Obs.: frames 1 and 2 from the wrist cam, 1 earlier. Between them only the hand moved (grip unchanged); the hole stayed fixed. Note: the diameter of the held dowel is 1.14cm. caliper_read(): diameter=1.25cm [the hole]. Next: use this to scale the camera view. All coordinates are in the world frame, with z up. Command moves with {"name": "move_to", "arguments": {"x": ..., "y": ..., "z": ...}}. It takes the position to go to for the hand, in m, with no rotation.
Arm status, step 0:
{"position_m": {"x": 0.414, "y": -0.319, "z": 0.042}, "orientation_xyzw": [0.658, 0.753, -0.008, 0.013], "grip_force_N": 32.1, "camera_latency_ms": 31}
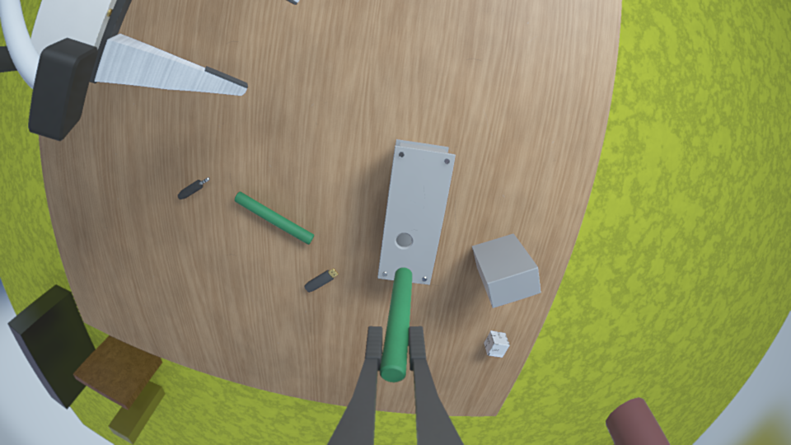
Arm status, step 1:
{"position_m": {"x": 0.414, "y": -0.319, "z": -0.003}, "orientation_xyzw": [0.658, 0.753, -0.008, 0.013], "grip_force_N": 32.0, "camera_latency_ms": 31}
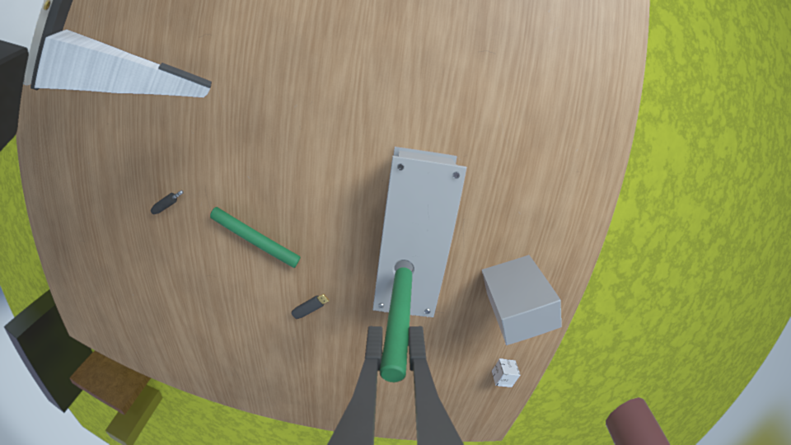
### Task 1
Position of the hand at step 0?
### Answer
{"x": 0.414, "y": -0.319, "z": 0.042}
